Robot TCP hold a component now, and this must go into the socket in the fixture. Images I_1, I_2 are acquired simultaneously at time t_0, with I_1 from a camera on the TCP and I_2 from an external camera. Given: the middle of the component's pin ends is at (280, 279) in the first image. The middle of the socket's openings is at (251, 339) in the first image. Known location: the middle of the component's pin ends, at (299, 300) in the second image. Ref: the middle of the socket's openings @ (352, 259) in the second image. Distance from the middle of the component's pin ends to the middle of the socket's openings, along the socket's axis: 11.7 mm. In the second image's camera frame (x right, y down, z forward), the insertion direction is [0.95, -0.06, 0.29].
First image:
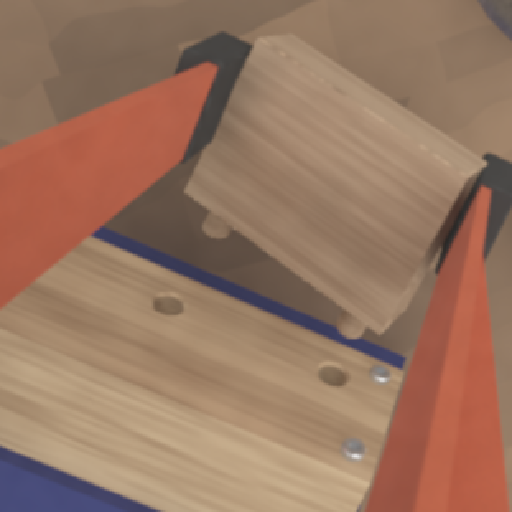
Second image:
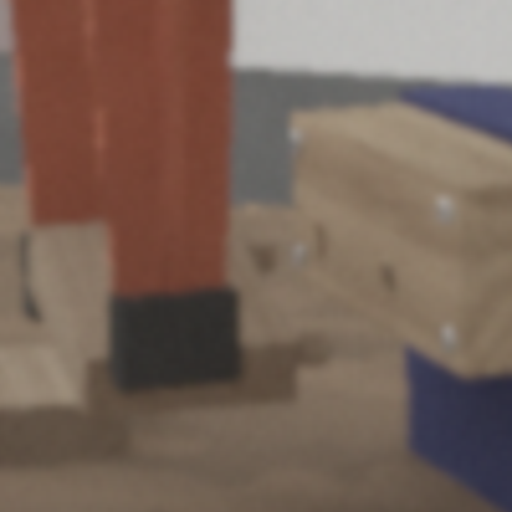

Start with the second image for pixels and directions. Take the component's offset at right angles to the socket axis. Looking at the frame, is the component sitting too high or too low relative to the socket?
Too low

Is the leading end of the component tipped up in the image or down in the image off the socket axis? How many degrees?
1 deg down

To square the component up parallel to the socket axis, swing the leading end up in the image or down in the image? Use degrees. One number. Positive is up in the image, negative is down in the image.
1

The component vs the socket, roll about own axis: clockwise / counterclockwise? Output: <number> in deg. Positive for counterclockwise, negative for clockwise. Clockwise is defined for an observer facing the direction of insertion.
-16

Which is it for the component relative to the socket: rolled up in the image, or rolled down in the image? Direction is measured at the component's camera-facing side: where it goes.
down

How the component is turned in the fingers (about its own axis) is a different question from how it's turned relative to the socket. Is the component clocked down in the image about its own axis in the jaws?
yes

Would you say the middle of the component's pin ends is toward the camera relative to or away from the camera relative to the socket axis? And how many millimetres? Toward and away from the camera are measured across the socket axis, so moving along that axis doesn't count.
1.3 mm away

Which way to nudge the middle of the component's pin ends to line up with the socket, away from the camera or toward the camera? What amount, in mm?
1.3 mm toward

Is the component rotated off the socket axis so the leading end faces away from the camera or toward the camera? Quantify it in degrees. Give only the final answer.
3 deg toward

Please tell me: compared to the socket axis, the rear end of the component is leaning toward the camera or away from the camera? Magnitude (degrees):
3 deg away
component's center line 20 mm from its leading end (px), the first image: (316, 210)
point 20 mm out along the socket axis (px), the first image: (283, 266)
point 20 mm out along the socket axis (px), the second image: (258, 268)
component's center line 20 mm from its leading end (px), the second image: (202, 308)
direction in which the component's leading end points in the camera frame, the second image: [0.97, -0.05, 0.24]
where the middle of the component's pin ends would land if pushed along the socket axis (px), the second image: (354, 295)
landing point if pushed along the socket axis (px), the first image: (262, 320)
